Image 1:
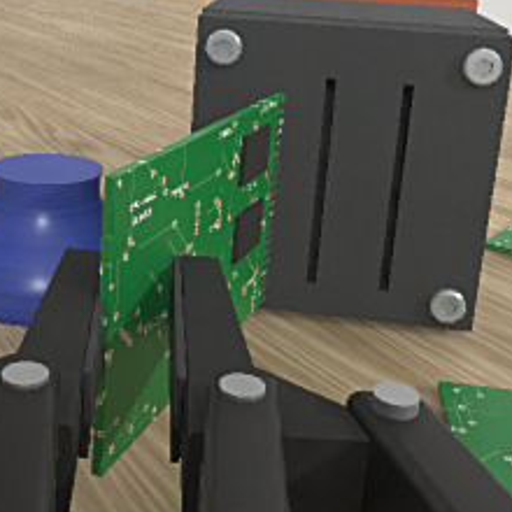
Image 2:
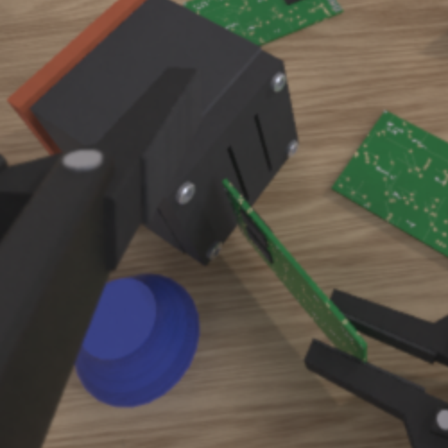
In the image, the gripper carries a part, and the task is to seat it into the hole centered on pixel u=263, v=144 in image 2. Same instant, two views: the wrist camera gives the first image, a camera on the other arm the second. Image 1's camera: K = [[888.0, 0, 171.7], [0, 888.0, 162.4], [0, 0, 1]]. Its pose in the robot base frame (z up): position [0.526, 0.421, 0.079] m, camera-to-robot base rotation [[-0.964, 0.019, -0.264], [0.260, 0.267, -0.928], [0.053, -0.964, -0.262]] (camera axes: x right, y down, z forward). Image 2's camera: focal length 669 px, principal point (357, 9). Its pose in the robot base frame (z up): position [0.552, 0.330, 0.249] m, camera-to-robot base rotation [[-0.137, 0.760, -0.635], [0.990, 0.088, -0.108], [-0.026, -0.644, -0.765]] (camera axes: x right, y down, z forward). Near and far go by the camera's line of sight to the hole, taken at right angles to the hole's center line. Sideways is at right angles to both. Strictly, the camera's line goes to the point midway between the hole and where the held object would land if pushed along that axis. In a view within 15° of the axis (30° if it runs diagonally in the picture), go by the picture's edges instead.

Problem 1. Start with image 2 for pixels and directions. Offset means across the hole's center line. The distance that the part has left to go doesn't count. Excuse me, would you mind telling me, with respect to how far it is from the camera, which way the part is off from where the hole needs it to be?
Too near the camera
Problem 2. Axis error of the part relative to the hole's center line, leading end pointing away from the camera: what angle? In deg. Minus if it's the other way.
+5
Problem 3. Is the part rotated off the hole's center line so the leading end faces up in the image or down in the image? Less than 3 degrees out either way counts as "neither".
up
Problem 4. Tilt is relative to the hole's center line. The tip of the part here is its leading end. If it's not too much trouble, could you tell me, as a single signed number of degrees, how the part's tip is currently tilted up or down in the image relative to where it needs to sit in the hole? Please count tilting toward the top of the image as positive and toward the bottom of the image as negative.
+15°
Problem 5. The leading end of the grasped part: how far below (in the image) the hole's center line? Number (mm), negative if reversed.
+23.5
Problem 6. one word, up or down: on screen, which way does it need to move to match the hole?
up
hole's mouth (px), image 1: (395, 191)
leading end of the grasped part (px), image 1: (270, 199)
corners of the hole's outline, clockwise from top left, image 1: (403, 84), (414, 85), (388, 291), (378, 290)
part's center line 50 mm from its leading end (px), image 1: (160, 287)
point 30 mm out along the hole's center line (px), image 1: (410, 243)
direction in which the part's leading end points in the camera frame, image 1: [0.42, -0.22, 0.88]
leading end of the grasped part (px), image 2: (233, 207)
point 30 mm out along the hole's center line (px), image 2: (331, 185)
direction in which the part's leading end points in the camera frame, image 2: [-0.67, -0.55, 0.49]
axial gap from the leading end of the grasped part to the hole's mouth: 4.6 mm
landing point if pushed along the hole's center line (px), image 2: (223, 200)
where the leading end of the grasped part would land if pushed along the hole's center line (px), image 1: (272, 192)
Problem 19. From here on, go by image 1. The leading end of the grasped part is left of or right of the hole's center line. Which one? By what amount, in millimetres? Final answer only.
left, 23.9 mm
